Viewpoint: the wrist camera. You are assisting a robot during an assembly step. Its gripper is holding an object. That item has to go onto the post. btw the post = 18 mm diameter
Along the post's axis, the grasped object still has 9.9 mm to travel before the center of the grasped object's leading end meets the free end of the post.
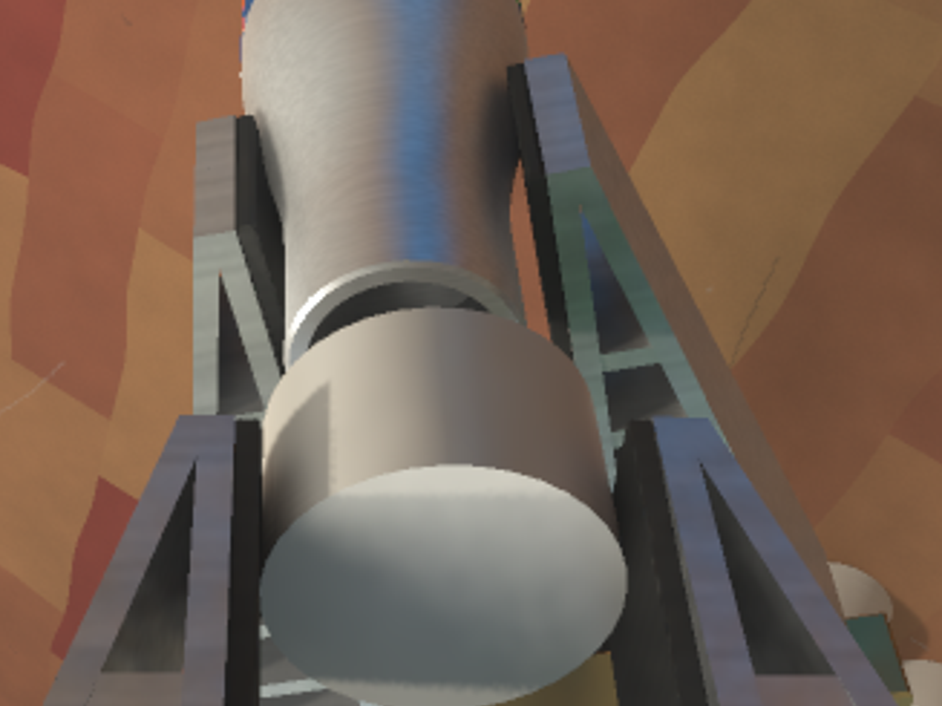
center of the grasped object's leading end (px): (428,433)
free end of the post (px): (407,360)
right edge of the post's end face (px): (530,350)
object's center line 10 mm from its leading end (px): (437,541)
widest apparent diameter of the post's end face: 246 px
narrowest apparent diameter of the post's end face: 185 px
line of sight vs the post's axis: 40.8°
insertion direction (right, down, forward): [-0.01, -0.64, 0.77]
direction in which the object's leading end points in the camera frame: [0.00, -0.64, 0.77]
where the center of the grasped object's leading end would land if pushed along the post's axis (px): (420,339)
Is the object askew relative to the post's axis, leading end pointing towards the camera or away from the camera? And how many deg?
0.2° towards
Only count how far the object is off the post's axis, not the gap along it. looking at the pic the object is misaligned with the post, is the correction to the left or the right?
to the left
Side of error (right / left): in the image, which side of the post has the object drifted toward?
Right
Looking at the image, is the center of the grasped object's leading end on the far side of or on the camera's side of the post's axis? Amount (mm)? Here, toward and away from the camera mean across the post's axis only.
2.0 mm to the camera's side
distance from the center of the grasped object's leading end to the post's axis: 2.2 mm
